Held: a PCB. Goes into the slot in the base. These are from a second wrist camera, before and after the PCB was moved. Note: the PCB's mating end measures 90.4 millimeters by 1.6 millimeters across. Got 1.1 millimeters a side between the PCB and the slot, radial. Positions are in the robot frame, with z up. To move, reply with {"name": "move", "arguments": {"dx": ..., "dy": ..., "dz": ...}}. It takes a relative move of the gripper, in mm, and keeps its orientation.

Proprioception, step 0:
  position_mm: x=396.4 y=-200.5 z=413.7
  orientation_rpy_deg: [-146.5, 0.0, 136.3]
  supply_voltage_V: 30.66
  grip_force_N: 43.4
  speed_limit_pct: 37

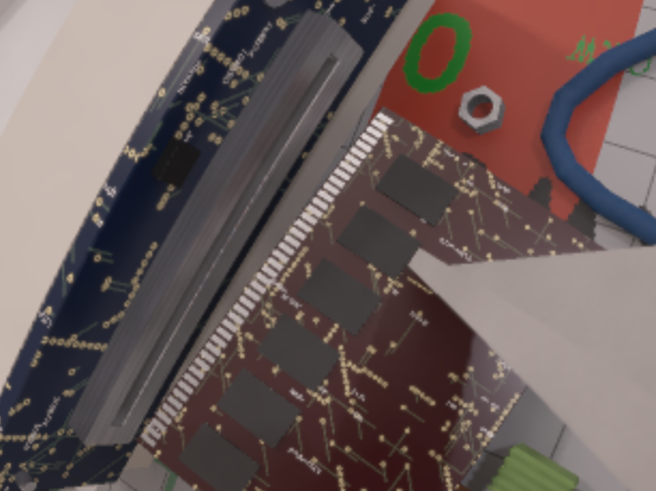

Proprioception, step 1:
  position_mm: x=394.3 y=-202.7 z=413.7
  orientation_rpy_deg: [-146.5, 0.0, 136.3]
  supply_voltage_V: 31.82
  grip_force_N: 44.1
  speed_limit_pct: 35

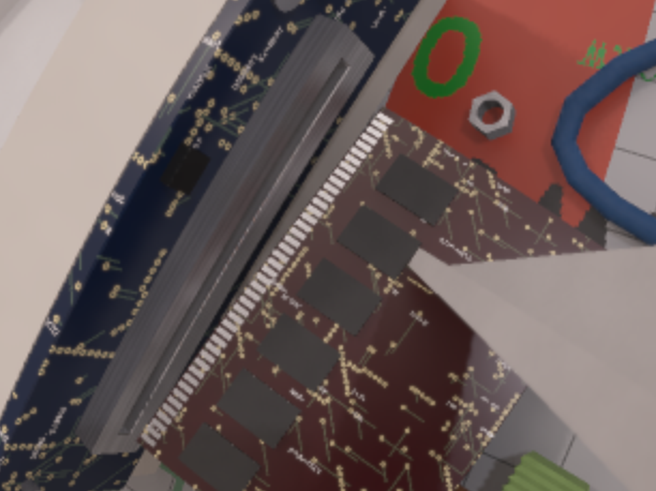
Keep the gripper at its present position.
{"name": "move", "arguments": {"dx": 0.0, "dy": 0.0, "dz": 0.0}}

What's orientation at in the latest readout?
[-146.5, 0.0, 136.3]
